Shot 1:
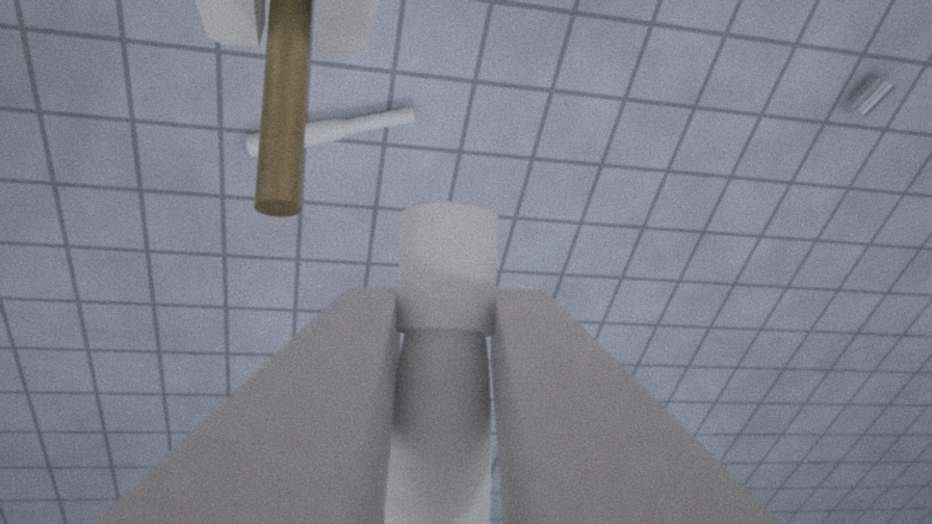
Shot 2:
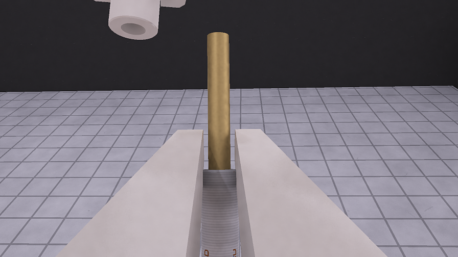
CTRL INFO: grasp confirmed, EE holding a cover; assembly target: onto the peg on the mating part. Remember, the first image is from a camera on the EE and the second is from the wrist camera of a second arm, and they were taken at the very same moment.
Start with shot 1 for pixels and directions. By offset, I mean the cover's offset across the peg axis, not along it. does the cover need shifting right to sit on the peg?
no
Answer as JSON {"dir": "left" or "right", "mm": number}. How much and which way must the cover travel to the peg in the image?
{"dir": "left", "mm": 22.5}
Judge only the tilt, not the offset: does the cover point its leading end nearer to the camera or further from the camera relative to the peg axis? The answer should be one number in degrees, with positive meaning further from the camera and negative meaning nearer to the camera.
-7
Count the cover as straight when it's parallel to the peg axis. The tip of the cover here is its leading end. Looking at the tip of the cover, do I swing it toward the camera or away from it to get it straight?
Away
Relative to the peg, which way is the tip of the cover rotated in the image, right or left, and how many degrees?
Right, 2 degrees
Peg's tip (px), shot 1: (277, 208)
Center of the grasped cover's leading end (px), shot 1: (450, 214)
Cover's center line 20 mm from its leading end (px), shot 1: (443, 366)
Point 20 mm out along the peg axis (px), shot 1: (267, 359)
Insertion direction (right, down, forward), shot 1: [-0.02, -0.95, 0.31]
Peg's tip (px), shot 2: (218, 36)
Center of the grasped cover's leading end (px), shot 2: (133, 29)
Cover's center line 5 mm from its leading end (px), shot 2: (134, 12)
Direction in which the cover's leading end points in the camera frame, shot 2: [-0.02, 0.98, -0.21]
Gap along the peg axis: 0.9 mm
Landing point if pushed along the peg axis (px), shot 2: (133, 32)
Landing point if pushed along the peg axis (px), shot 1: (450, 207)
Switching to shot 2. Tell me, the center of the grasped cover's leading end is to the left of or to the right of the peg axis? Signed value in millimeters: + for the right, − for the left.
-22.7
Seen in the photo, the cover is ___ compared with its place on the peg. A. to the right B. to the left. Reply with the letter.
B
